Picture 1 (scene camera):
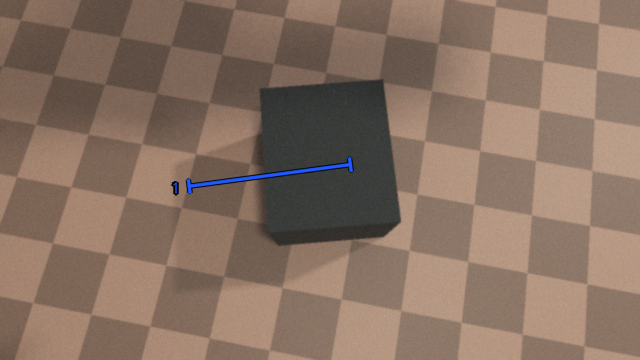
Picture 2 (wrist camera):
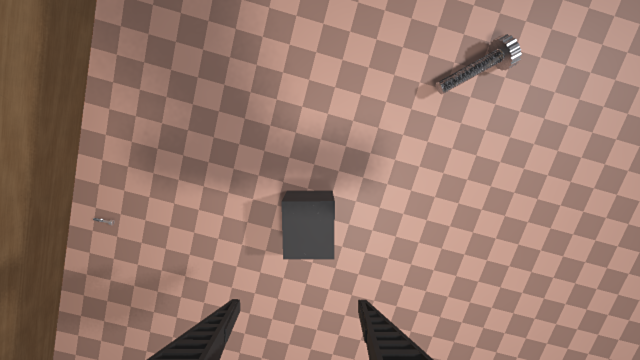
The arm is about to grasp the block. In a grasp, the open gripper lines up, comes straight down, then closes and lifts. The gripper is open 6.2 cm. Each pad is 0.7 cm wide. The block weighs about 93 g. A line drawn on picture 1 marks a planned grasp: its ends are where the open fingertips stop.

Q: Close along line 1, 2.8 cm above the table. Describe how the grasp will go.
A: A finger hits the block on the way in.
